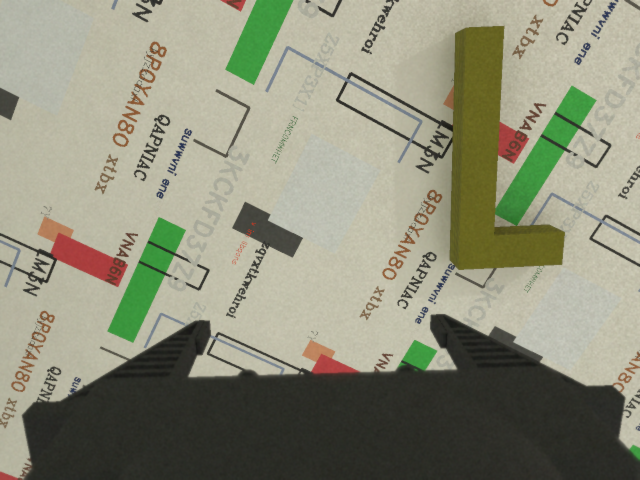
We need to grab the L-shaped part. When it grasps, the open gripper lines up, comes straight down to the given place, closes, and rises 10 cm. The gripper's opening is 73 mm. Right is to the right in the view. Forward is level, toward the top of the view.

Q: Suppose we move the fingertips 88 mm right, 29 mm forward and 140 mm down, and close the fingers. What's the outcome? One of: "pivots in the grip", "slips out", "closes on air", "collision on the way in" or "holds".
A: holds
